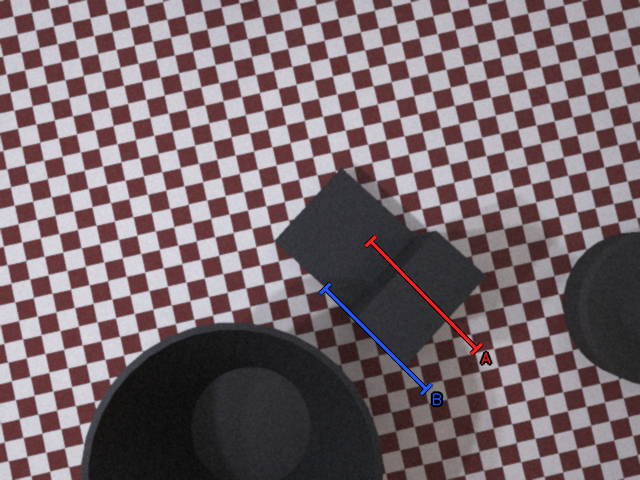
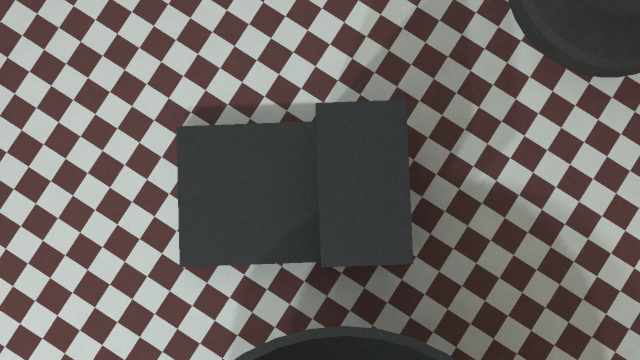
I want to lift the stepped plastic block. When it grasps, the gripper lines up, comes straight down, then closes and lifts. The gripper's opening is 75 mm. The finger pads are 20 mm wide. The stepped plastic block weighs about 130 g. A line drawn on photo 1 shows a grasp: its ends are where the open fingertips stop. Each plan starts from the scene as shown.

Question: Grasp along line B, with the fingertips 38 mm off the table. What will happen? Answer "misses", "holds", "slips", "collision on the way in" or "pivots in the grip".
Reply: holds

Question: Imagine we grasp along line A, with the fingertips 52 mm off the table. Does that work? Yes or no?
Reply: Yes
